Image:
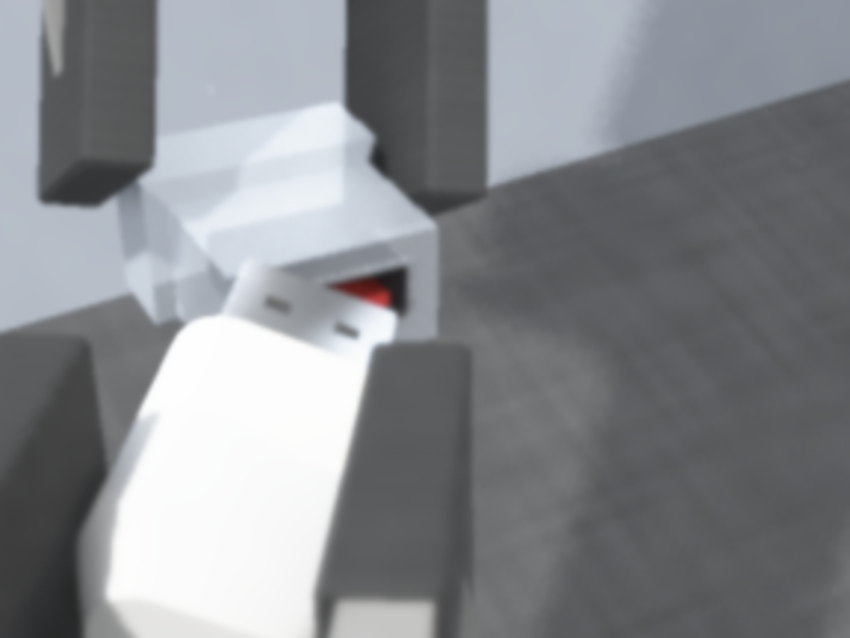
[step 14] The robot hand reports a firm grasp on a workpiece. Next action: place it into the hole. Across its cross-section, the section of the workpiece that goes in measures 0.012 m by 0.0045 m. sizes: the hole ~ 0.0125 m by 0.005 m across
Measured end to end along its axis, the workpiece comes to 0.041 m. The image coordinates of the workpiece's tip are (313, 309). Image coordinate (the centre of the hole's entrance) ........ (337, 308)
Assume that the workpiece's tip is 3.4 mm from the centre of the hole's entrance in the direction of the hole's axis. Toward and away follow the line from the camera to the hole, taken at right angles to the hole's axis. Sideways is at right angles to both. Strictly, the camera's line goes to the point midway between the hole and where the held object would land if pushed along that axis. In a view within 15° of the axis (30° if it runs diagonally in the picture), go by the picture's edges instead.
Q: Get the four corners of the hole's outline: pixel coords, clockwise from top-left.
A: (262, 300), (408, 263), (408, 317), (265, 355)
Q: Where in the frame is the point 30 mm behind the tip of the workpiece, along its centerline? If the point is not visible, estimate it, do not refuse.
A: (239, 537)
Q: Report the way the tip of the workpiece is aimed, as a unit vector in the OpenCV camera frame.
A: [0.03, -0.47, 0.88]
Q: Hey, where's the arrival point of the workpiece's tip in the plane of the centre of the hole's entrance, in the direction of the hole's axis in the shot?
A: (295, 289)
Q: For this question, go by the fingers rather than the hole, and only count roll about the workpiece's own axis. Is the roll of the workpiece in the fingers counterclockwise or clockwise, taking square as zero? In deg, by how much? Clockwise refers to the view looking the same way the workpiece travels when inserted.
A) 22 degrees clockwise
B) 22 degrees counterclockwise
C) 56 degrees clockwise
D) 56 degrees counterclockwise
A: A
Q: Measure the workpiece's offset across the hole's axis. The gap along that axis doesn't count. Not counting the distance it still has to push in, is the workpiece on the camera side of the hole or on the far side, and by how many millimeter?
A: On the camera side, 4.2 mm.
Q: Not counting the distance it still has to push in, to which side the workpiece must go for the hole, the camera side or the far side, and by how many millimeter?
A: To the far side, 4.2 mm.
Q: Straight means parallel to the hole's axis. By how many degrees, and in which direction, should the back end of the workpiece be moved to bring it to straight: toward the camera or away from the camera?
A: 23°, away from the camera
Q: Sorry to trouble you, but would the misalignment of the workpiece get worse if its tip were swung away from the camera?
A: Yes
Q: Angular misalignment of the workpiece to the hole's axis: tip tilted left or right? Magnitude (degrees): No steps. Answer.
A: right, 23 degrees
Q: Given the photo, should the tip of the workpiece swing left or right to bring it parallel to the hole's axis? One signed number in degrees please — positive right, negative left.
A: -23
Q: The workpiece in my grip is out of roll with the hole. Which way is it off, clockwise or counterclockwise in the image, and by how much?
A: Clockwise, by 22°.
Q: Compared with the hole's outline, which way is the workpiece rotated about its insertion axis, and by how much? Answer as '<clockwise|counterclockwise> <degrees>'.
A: clockwise 22
